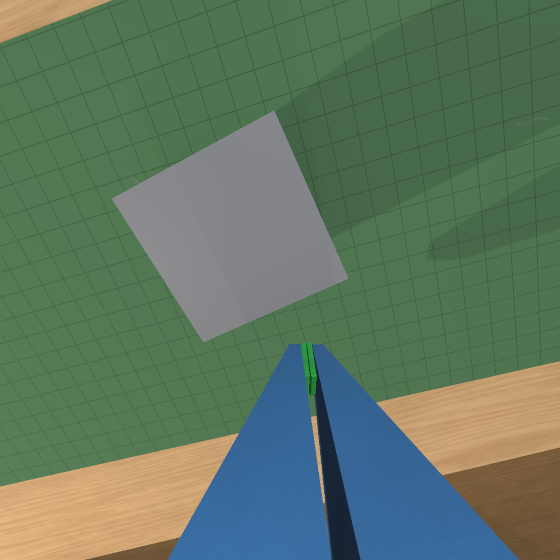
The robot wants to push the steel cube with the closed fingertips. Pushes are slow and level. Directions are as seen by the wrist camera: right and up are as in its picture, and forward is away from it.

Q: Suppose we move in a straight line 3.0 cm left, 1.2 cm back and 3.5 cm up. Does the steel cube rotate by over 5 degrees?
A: Yes

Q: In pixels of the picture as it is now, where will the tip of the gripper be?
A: [221, 258]
